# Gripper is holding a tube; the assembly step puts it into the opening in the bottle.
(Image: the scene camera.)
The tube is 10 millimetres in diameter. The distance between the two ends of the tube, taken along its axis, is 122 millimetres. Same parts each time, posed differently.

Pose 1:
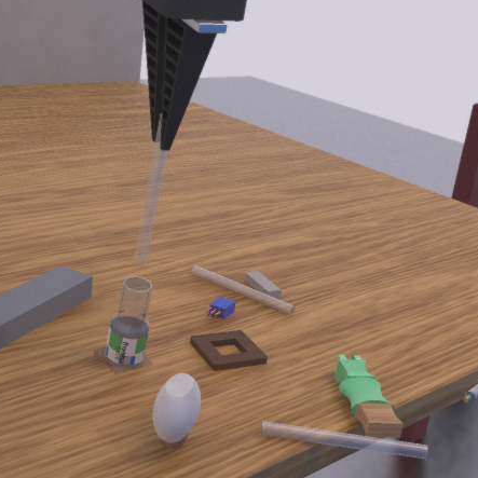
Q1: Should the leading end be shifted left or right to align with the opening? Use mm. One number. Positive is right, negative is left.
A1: 1.4
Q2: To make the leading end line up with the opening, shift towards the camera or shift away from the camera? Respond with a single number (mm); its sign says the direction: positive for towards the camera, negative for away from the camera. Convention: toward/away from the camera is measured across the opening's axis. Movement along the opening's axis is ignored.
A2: 1.0
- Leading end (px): (140, 261)
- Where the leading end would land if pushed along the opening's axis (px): (136, 283)
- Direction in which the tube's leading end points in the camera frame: [-0.21, 0.86, 0.46]

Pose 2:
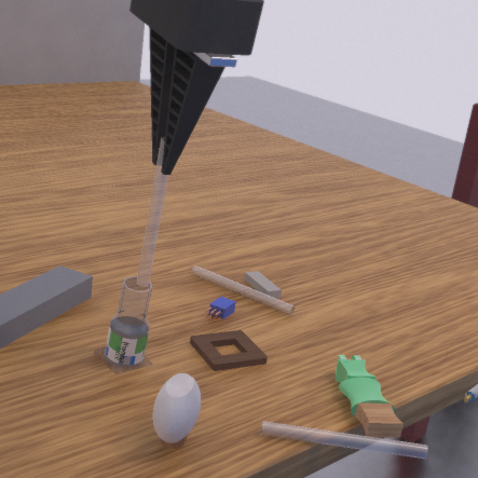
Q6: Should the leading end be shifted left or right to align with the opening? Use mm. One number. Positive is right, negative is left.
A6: -3.6
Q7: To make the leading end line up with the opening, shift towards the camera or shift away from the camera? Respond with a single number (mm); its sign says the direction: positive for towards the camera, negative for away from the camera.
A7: 1.8
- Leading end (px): (142, 283)
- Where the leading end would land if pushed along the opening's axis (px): (142, 283)
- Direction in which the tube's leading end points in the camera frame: [-0.20, 0.88, 0.43]

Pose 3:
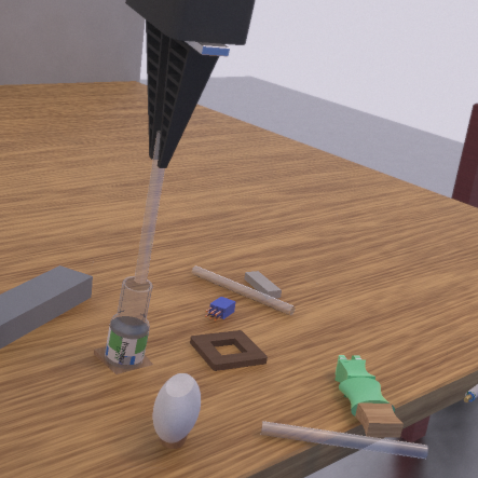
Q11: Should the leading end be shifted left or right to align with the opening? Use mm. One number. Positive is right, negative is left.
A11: -1.5
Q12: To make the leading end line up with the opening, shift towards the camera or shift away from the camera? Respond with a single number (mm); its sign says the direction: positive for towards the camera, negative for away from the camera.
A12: -2.9
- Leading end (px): (140, 280)
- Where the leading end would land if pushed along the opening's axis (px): (139, 286)
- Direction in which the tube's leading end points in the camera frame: [-0.19, 0.89, 0.41]

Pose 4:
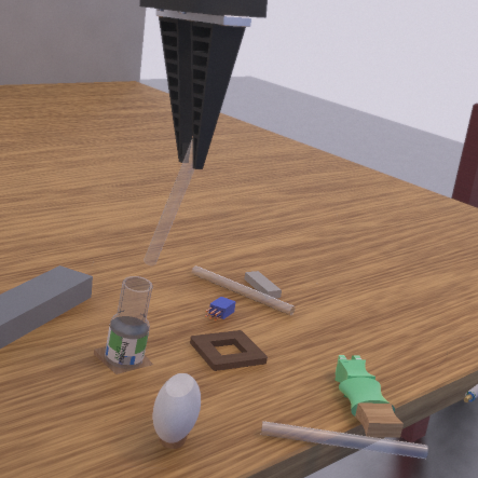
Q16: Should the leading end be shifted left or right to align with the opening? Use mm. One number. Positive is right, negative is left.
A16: -6.0
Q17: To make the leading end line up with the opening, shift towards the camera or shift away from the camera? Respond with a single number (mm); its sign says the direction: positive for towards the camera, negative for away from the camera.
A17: 2.4
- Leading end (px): (149, 261)
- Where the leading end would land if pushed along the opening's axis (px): (145, 283)
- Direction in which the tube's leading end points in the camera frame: [-0.35, 0.71, 0.62]

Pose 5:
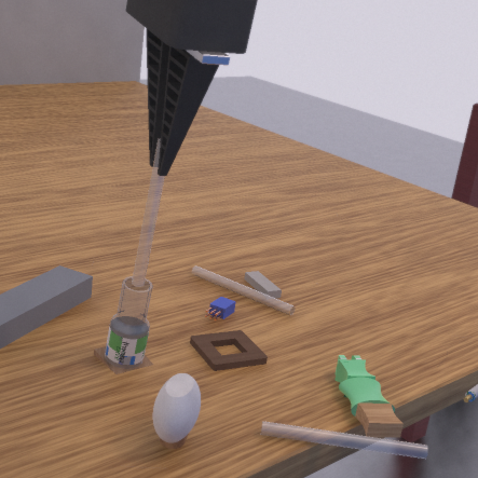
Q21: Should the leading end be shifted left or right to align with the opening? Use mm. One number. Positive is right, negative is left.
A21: 0.0
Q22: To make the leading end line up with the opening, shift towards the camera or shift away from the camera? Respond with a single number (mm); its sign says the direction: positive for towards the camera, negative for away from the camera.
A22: 0.0
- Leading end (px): (137, 283)
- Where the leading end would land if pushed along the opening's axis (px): (137, 284)
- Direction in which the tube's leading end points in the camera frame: [-0.21, 0.87, 0.45]

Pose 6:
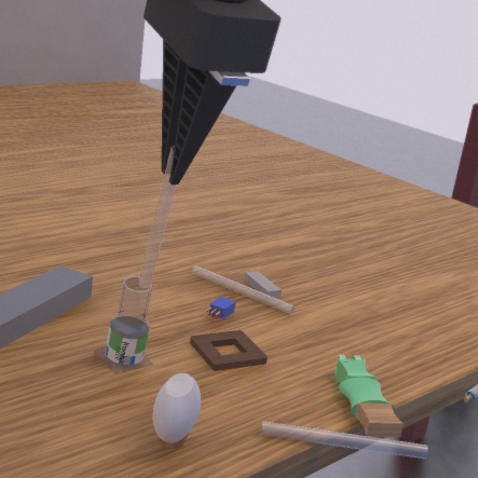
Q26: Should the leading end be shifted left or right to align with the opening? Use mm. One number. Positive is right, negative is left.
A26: -5.1
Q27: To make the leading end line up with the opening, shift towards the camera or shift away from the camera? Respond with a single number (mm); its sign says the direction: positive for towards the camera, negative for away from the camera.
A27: 0.5
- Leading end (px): (144, 284)
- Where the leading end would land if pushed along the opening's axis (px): (144, 284)
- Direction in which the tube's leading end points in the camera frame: [-0.25, 0.81, 0.53]

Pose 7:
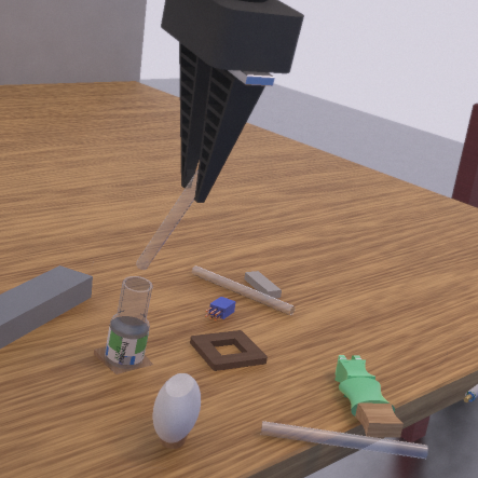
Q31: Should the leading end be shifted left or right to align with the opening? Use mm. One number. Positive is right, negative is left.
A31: -0.5
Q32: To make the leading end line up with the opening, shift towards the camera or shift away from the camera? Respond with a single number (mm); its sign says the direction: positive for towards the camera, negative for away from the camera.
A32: 5.1
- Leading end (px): (142, 264)
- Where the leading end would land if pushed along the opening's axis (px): (138, 280)
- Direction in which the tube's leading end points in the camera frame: [-0.43, 0.54, 0.73]

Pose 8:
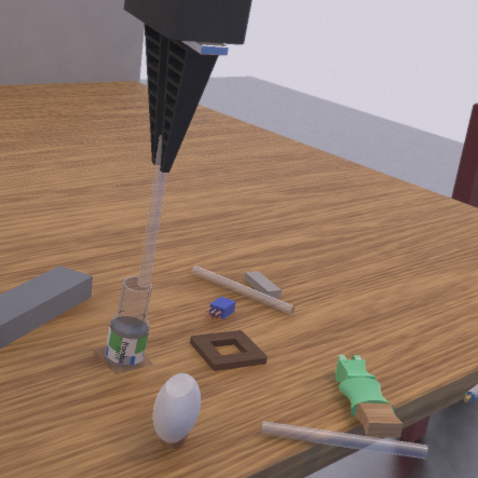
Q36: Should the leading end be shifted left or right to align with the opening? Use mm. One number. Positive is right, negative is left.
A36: -4.7
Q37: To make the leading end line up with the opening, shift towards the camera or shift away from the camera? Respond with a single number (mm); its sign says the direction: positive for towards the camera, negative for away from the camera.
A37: -3.2
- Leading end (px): (143, 284)
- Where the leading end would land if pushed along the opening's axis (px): (143, 287)
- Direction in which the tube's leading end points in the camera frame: [-0.18, 0.89, 0.42]
